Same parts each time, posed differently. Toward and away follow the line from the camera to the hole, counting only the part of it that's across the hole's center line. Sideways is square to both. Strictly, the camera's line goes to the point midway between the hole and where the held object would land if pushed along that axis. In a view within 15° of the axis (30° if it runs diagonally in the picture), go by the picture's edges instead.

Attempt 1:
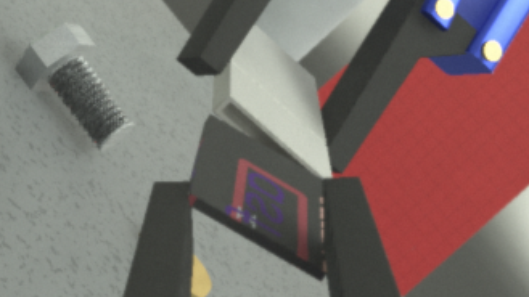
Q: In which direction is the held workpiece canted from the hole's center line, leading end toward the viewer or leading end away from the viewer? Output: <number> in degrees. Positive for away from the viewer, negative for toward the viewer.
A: 6
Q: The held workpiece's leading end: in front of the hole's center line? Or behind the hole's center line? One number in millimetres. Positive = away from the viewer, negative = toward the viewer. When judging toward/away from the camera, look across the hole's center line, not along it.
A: -1.6
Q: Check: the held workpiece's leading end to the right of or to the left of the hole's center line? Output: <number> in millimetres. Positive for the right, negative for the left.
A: -1.7
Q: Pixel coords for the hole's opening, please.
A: (273, 148)
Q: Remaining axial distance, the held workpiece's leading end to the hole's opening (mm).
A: 3.6 mm

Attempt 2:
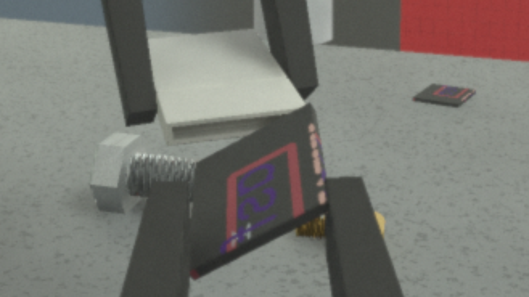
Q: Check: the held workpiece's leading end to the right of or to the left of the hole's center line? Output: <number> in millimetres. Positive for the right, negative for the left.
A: 2.0
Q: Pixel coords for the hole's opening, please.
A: (237, 126)
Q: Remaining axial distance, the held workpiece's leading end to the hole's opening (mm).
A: 6.2 mm

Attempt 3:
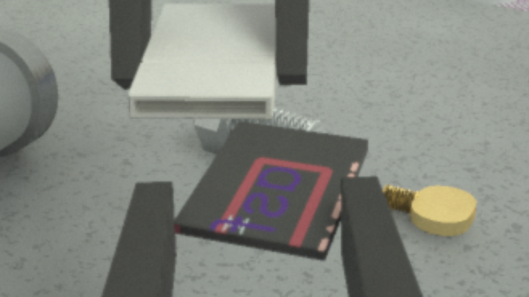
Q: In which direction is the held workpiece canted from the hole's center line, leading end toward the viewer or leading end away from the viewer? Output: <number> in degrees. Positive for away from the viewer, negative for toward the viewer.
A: -4
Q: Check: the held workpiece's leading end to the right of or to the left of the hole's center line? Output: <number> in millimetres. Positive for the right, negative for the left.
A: 19.2
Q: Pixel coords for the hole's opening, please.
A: (199, 107)
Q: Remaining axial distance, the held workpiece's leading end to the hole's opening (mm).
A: 5.7 mm
